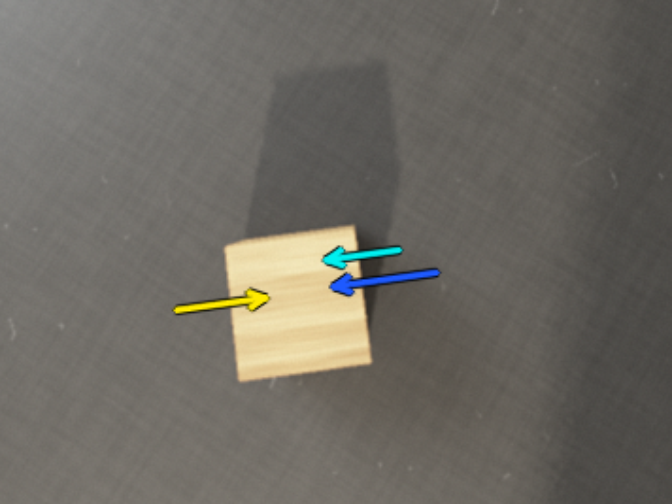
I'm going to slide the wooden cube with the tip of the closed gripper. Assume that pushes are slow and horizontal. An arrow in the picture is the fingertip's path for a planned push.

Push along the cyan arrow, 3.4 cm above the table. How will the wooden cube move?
It slides, and turns counterclockwise by about 15° (seen from above).
